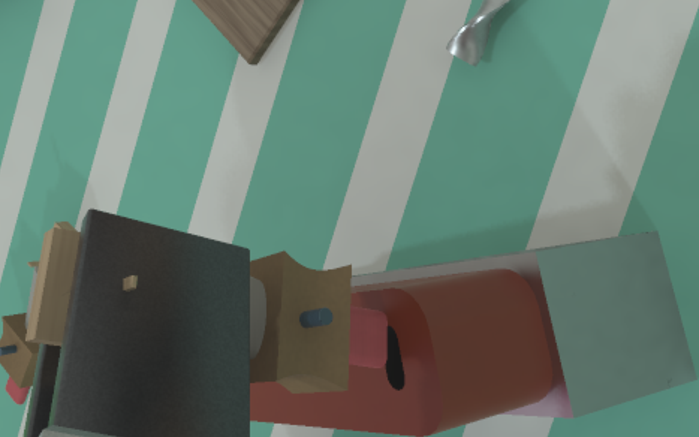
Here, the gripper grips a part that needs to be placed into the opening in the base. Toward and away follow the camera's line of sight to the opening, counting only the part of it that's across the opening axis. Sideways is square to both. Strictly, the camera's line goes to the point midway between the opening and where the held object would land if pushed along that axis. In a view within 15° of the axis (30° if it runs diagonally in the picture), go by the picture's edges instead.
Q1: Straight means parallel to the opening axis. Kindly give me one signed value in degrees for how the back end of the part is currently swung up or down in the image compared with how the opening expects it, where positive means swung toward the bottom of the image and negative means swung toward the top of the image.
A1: -17°

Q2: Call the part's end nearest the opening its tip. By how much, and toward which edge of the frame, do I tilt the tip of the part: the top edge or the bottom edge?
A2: 17° toward the top edge

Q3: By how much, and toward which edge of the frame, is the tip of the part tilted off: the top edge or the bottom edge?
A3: 17° toward the bottom edge

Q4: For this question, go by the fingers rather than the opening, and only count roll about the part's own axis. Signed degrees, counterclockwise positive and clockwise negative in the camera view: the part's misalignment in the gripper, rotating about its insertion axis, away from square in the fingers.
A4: -22°

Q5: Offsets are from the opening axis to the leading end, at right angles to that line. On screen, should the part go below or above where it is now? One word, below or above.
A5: below

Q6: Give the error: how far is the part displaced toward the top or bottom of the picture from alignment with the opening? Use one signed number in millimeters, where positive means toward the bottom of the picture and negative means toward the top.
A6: -2.7 mm

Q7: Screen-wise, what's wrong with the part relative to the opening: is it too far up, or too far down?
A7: It's too far up on the screen.
